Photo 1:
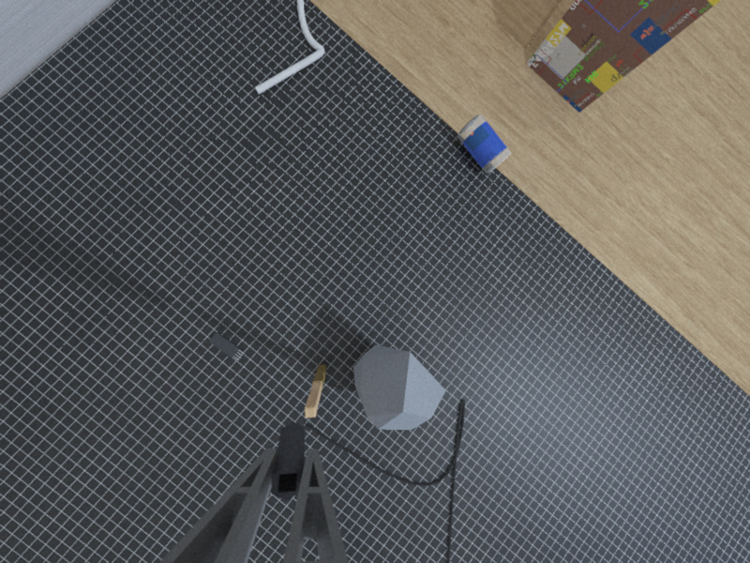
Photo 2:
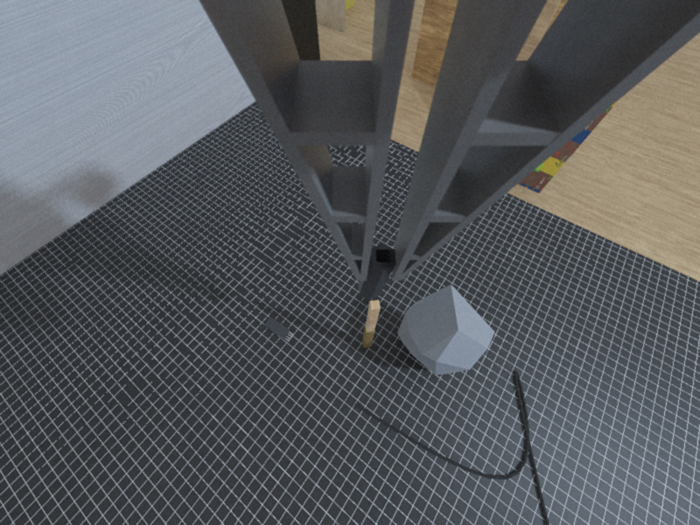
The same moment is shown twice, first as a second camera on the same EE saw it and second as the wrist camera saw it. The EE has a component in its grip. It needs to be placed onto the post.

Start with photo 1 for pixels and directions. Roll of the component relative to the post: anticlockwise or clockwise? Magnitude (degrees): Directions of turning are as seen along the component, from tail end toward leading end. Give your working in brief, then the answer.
Across its leading end, its midline runs from [280, 435] to [304, 434]
Matched to the post, that would run from [280, 436] to [304, 432]
So it's rolled about 6° clockwise
Answer: 6 deg clockwise

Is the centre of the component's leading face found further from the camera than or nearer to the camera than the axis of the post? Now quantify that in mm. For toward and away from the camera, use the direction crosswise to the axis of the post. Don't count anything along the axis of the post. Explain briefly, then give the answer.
Photo 1: leading end at [292, 434], post at [310, 412]
Photo 2: leading end at [368, 289], post at [374, 304]
Let g be the gap along the axis, d the offset away from photo 1's camera, and s the offset to the right in photo 1
s ≈ -5.3 mm
In photo 1 it looks 11.7 mm out along the axis: 0.34 g + 0.94 d + 0.04 s = 11.7
In photo 2 it looks 7.4 mm out along the axis: 0.35 g - 0.94 d + 0.01 s = 7.4
Solving: g = 28.1 mm, d = 2.5 mm
Answer: 2.5 mm further

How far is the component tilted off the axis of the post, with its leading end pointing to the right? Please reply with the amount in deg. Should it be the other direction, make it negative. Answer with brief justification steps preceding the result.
Leading end at [292, 434]
30 mm back along its center line: [289, 467]
If it were straight, that would be at [281, 466]
The difference has a component of 8.0 px to the right
At about 2.44 px/mm, that's 8.0 / 2.44 = 3.3 mm
Its tail end leans asin(3.3 / 30) = 6° that way, so its leading end points to the left
Answer: -6
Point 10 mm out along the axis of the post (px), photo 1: [308, 418]
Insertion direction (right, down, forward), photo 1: [-0.11, 0.07, 0.99]
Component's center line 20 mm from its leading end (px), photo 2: [375, 275]
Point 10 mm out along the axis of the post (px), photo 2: [376, 299]
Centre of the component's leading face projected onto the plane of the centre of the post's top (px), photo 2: [366, 306]
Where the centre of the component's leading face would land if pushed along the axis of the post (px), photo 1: [300, 414]

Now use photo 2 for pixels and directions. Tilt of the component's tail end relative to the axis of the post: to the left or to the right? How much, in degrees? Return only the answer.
6 deg right

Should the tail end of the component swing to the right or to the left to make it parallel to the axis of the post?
Left
